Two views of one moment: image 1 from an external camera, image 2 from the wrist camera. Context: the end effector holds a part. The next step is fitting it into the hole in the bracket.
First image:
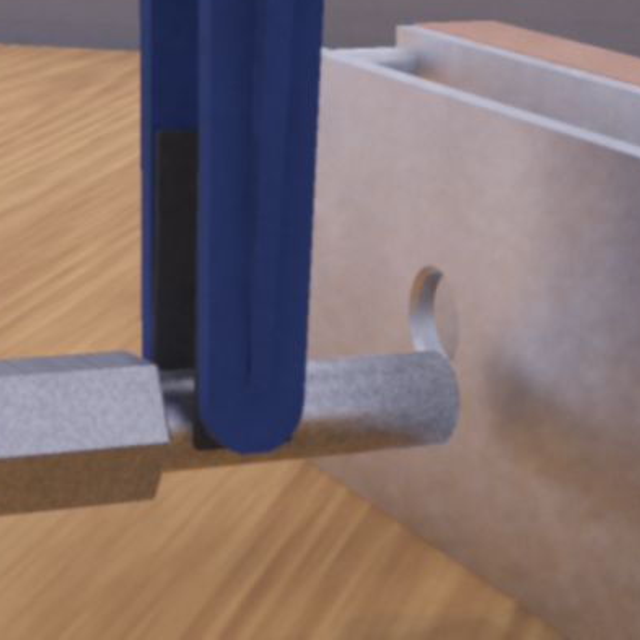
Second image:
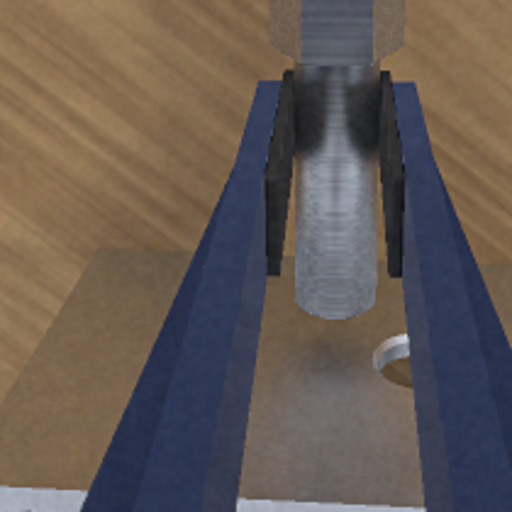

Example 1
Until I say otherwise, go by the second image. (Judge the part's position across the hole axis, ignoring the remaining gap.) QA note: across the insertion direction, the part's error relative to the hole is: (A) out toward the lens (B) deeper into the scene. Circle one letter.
B
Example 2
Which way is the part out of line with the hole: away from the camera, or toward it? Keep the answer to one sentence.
It is out of line away from the camera.
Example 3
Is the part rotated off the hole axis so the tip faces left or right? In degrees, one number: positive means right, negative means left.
0
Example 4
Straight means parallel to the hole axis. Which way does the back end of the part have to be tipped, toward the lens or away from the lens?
Away from the lens
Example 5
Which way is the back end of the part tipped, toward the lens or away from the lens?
Toward the lens
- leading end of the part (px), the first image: x=439, y=396
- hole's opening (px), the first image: x=433, y=320
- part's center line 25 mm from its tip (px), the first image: x=277, y=411
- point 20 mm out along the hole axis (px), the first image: x=309, y=332
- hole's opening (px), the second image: x=421, y=360
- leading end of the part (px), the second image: x=335, y=299
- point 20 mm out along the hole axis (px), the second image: x=426, y=249
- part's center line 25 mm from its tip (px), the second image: x=336, y=163
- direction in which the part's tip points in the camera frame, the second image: [-0.01, 0.95, 0.32]
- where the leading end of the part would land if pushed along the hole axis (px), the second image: x=335, y=332
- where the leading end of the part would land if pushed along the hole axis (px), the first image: x=478, y=392
